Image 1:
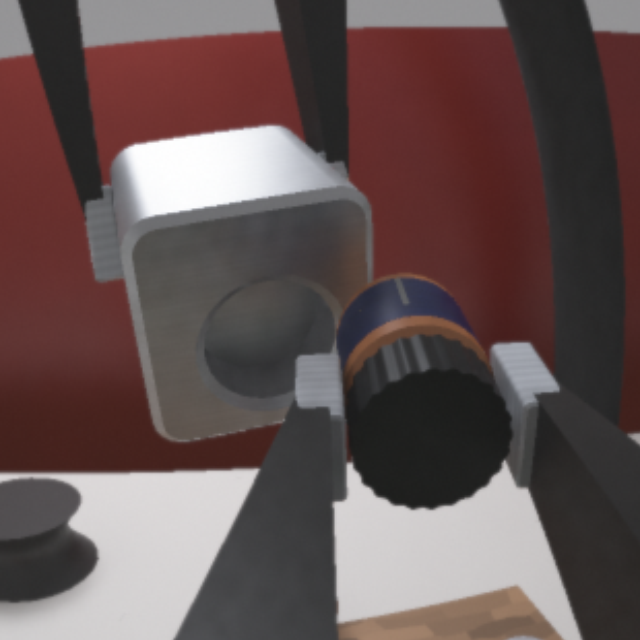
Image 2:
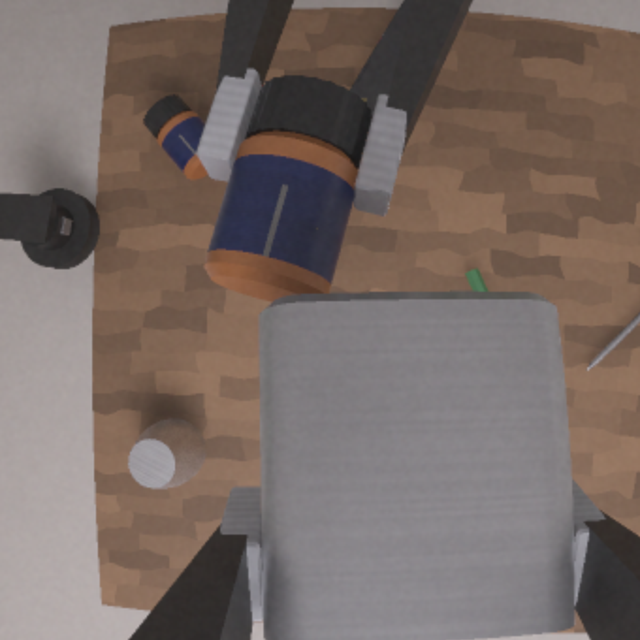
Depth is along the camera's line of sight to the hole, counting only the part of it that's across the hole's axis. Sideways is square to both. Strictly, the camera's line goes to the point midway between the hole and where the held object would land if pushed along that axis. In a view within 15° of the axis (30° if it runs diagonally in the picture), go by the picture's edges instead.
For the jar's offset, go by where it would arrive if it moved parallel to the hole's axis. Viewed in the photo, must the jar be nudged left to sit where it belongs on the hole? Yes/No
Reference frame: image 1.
Yes
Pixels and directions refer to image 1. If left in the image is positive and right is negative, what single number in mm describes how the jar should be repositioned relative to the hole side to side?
+22.4 mm
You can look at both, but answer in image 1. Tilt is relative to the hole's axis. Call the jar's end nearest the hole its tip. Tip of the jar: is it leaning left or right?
Right.
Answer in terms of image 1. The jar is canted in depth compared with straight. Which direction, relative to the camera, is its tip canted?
Away from the camera
